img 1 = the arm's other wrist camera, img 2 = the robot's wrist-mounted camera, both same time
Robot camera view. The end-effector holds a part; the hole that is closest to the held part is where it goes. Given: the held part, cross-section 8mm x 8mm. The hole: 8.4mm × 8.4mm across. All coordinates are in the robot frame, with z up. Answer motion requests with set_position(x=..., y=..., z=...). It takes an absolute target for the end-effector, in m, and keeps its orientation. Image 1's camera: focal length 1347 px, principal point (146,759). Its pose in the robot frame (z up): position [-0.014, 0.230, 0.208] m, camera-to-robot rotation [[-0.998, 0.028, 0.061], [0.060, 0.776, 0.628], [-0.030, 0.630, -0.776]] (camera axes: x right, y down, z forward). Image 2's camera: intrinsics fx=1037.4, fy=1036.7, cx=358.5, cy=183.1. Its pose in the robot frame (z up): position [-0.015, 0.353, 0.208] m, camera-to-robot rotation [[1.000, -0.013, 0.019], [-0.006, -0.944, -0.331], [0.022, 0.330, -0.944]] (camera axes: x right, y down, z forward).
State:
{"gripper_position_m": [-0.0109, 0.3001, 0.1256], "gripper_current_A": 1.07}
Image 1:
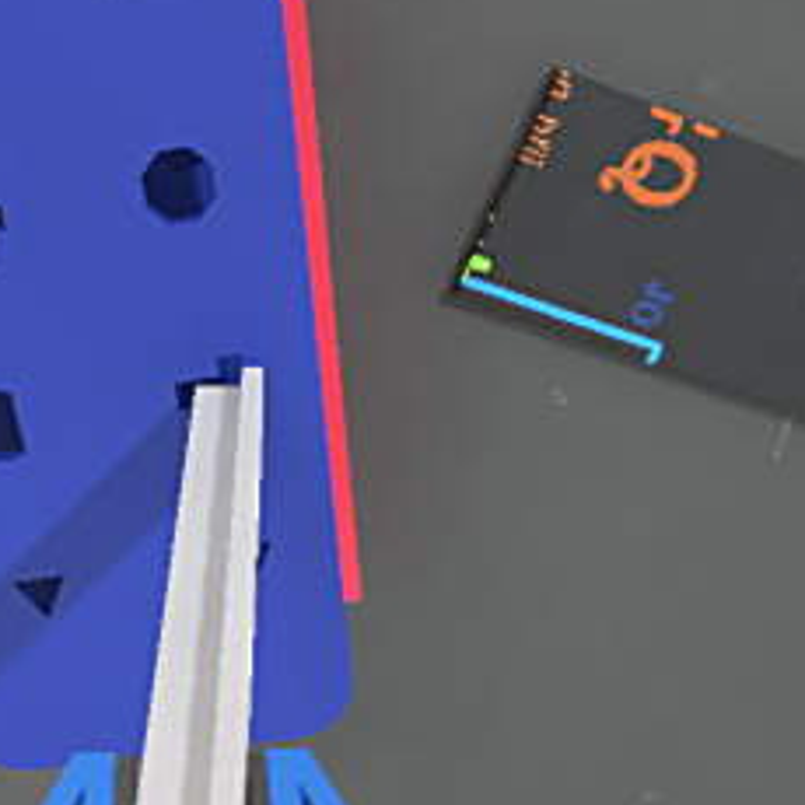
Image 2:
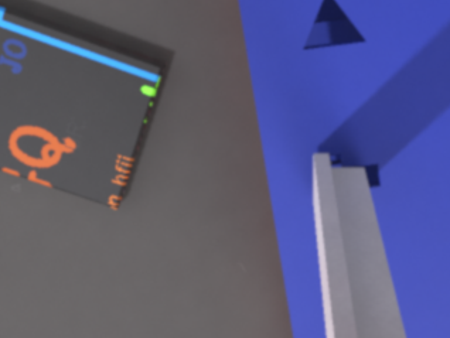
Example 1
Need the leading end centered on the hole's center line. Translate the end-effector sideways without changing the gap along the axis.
set_position(x=-0.0087, y=0.2995, z=0.1256)

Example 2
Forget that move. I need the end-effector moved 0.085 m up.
set_position(x=-0.0109, y=0.3001, z=0.2106)
